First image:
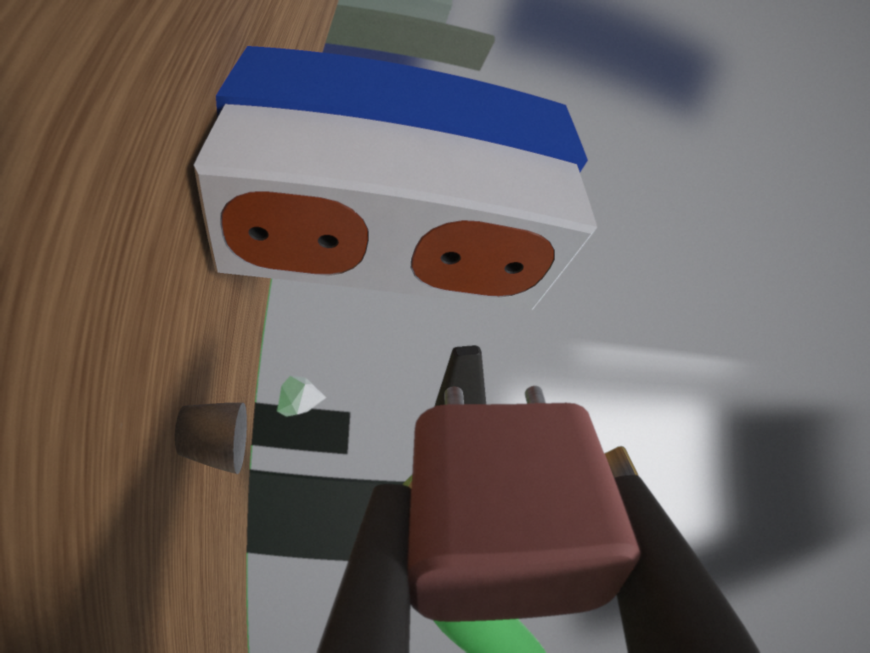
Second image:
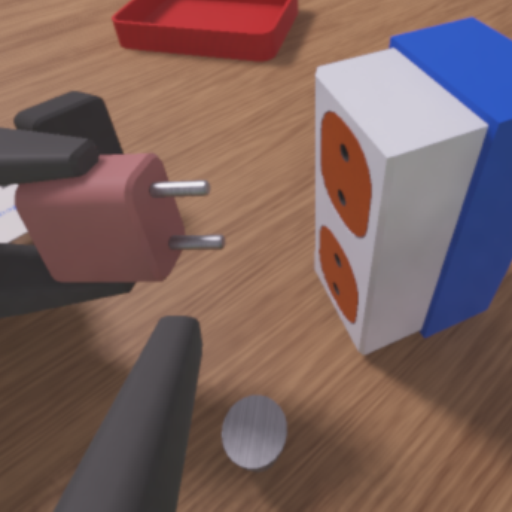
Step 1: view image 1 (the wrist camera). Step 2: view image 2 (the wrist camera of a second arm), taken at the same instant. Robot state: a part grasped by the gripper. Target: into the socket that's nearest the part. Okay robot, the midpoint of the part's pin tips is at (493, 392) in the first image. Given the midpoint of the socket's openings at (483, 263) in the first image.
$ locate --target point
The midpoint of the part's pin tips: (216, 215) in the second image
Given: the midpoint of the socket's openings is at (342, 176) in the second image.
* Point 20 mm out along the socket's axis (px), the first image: (489, 324)
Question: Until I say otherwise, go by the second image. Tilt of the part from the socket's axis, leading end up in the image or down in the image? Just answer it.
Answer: Down
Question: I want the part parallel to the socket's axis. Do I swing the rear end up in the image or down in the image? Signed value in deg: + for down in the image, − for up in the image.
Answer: +15.4
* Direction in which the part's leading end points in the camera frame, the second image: [0.98, -0.05, -0.20]
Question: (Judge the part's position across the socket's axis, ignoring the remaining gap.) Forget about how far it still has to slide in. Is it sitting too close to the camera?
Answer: No
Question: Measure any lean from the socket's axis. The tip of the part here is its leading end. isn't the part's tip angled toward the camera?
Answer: yes
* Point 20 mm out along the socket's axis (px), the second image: (281, 196)
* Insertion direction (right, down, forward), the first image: [-0.02, -0.87, 0.50]
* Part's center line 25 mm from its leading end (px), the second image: (135, 218)
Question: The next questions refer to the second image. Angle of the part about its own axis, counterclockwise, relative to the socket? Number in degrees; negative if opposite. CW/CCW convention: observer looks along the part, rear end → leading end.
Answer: +14.1
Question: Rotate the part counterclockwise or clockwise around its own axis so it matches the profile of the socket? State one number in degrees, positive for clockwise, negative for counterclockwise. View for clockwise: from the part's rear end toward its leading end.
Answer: +14.1
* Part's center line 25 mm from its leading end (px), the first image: (506, 470)
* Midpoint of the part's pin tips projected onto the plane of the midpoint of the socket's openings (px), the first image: (482, 259)
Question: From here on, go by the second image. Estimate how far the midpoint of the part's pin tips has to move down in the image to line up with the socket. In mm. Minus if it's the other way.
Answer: +0.4
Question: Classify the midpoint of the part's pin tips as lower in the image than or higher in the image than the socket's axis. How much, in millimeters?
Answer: 0.4 mm higher
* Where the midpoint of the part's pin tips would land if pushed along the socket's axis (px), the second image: (340, 175)
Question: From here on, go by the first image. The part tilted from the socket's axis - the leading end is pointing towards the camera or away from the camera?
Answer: Away
